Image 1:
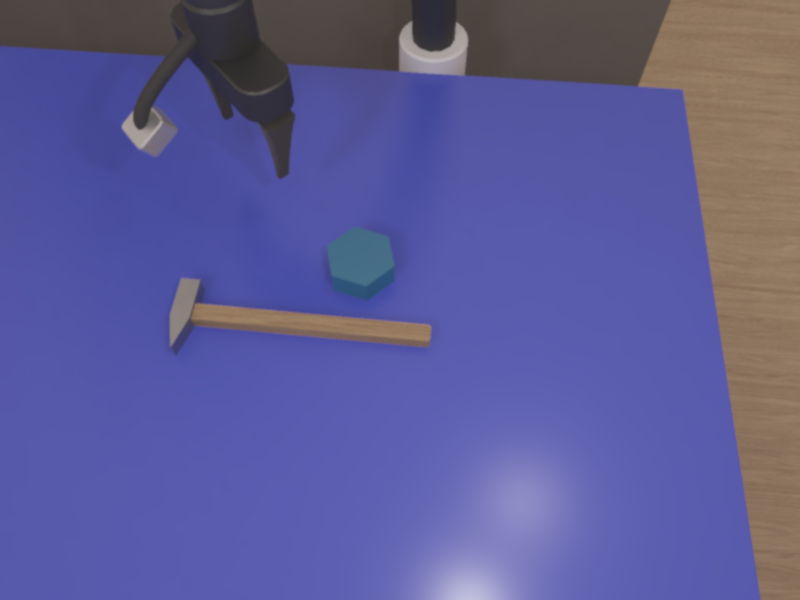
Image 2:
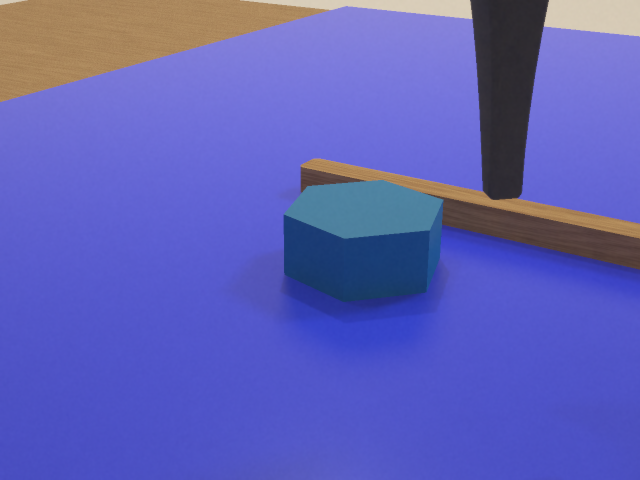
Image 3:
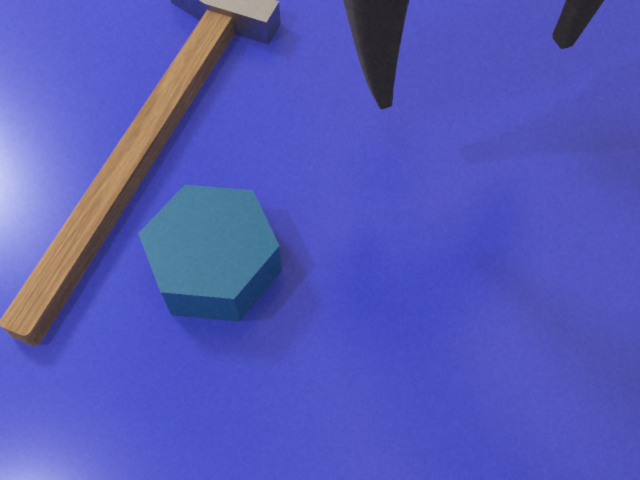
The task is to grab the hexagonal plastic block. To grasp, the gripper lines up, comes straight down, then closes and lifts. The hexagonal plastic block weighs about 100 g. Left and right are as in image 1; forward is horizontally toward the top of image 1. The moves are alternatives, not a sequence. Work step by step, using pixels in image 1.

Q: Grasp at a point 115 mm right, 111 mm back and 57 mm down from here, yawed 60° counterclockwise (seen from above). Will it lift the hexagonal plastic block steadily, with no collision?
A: Open fingertips: (314, 266) and (407, 254)
Their height above the table: 17 mm
Way in: clear.
The fingers overlap it by 13 mm from their tips.
Width at the pads: 65 mm
Once gripped, the pads press on it head-on.
Weight: about 100 g
Center of mass: (361, 263), 3 mm horizontally from the middle of where it's gripped
The pads can hold that.
Answer: Yes.

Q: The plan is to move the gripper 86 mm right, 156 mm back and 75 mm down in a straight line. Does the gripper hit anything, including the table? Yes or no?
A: Path of the gripper's tip: (254, 145) to (333, 305)
Height above the table: 73 mm to -2 mm
After 113 mm, a finger hits the hexagonal plastic block at (331, 267).
Answer: Yes

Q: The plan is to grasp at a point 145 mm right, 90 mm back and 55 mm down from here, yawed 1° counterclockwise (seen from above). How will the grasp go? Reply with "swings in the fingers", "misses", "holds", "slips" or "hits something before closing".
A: Open fingertips: (360, 214) and (419, 273)
Their height above the table: 19 mm
Way in: clear.
The fingers overlap it by 11 mm from their tips.
They meet a corner or a slope.
That's too steep for friction to hold.
Answer: slips
